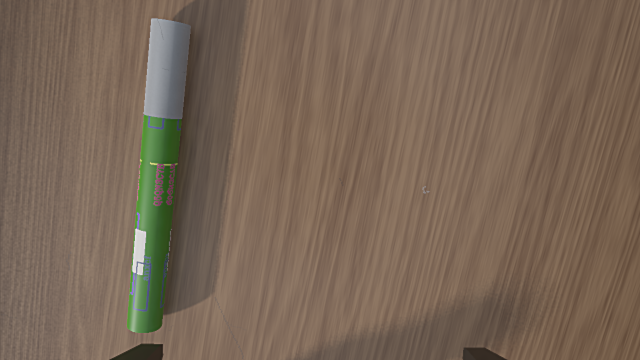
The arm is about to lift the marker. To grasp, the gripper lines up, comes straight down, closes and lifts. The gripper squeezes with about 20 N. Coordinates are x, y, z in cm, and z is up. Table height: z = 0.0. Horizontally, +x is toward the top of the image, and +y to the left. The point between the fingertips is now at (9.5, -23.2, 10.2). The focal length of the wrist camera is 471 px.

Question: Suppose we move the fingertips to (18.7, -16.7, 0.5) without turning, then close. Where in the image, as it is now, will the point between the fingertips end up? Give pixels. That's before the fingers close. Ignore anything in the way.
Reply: (164, 37)

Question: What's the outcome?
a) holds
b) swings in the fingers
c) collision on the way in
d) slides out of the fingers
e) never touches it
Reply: a
